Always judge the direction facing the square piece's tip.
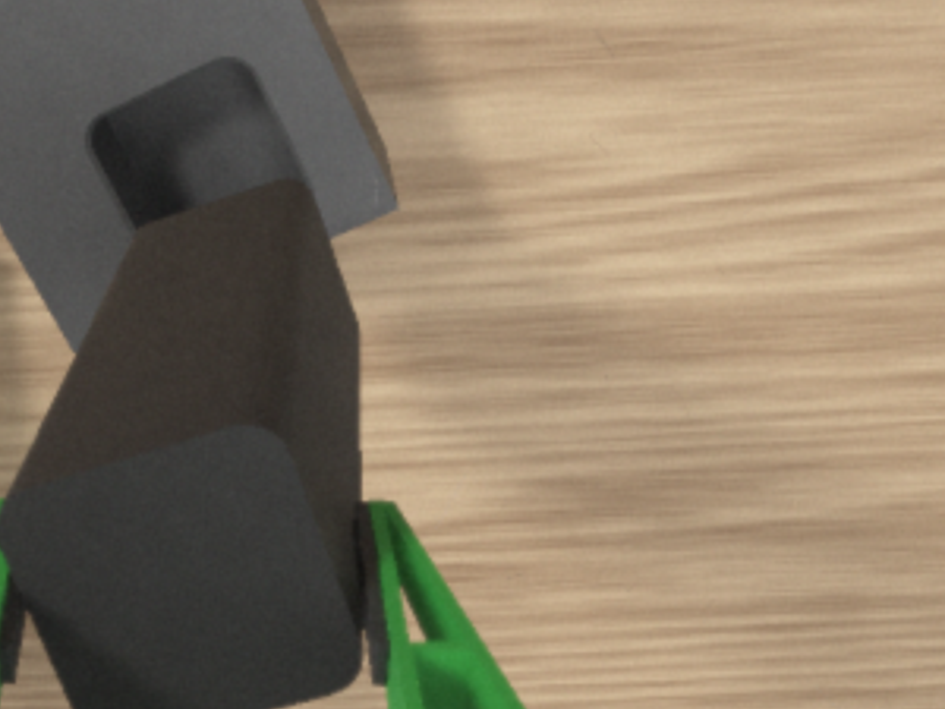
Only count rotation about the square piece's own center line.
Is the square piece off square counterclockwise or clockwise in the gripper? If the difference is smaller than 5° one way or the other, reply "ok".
Clockwise
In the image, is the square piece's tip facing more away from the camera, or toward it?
Away
